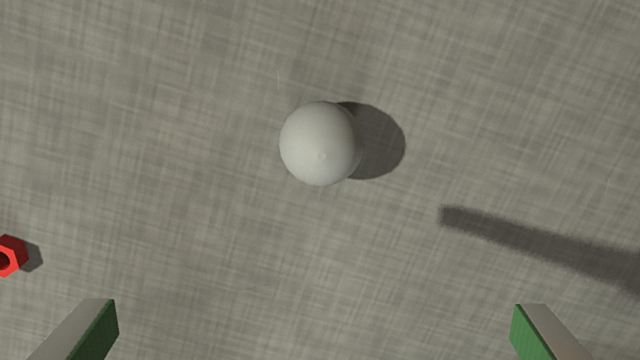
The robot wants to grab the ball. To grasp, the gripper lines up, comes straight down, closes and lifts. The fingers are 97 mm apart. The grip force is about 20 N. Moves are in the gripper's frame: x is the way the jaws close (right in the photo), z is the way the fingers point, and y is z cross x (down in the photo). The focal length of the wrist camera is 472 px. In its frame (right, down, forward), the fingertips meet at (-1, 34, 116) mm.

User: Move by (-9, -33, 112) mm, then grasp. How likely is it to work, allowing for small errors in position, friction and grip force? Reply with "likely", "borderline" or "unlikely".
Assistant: unlikely

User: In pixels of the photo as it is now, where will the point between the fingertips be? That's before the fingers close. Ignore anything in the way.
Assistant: (298, 101)

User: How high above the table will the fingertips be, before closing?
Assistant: 27 mm
